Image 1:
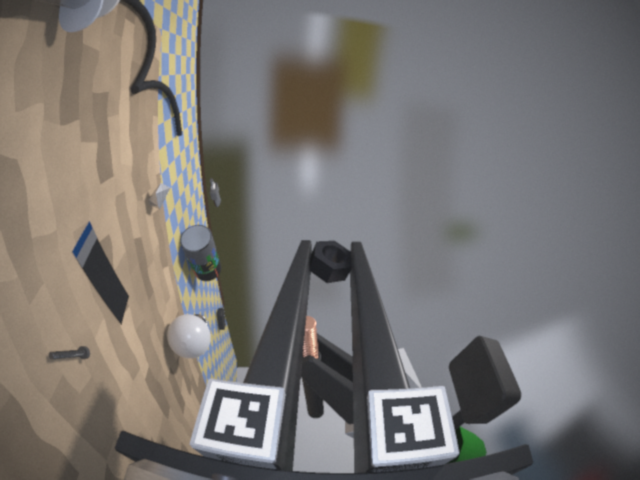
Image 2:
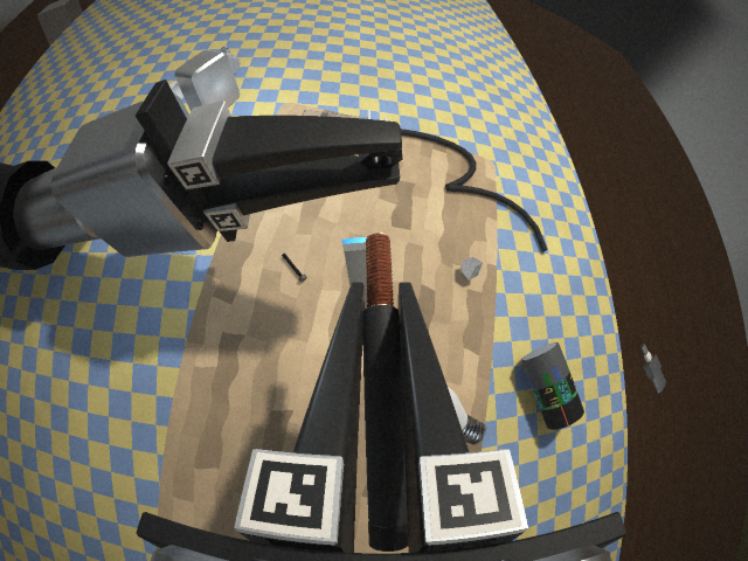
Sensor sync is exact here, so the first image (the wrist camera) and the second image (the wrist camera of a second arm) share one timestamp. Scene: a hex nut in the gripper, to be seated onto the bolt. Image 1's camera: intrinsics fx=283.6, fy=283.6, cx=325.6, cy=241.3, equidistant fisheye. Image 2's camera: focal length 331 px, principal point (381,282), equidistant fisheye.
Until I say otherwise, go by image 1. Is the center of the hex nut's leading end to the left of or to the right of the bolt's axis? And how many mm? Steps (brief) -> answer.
Leading end at (327,268), bolt at (305,322)
Gap along the axis ≈ 32.2 mm
Pushed straight on, it lands at (328,319)
Its miss has a component of 22.3 px to the right
Scale that way ≈ 2.03 px/mm
Offset = 22.3 / 2.03 = 11.0 mm
Answer: 11.0 mm right
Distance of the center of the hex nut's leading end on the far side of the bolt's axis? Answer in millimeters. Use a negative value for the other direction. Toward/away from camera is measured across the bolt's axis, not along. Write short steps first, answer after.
Image 1: leading end at (327,268), bolt at (305,322)
Image 2: leading end at (381,161), bolt at (377,238)
Let g be the gap along the axis, d the offset away from image 1's camera, and s the offset to the right in image 1
s ≈ 11.0 mm
In image 1 it looks 21.7 mm out along the axis: 0.65 g + 0.76 d - 0.05 s = 21.7
In image 2 it looks 33.1 mm out along the axis: 0.85 g - 0.05 d + 0.52 s = 33.1
Solving: g = 32.3 mm, d = 1.6 mm
Answer: 1.6
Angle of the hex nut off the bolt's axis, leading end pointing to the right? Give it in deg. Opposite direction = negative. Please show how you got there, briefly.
Leading end at (327,268)
10 mm back along its center line: (335,251)
If it were straight, that would be at (326,249)
The difference has a component of 8.4 px to the right
At about 2.49 px/mm, that's 8.4 / 2.49 = 3.4 mm
Its tail end leans asin(3.4 / 10) = 20° that way, so its leading end points to the left
Answer: -20
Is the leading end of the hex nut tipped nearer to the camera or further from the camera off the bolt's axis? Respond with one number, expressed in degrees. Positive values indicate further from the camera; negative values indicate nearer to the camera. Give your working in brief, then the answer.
Leading end at (327,268)
10 mm back along its center line: (335,251)
If it were straight, that would be at (326,249)
The difference has a component of 1.3 px nearer to the camera
At about 1.43 px/mm, that's 1.3 / 1.43 = 0.9 mm
Its tail end leans asin(0.9 / 10) = 5° that way, so its leading end points further from the camera
Answer: 5
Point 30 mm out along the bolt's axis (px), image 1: (301,276)
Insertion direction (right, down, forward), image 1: [0.02, 0.84, 0.55]
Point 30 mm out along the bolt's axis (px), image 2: (375,181)
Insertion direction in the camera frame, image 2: [0.04, 0.91, -0.41]
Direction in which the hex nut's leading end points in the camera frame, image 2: [0.09, 0.99, -0.06]
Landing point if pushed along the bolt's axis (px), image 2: (384,223)
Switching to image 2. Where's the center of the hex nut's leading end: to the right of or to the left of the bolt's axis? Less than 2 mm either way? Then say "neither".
Right
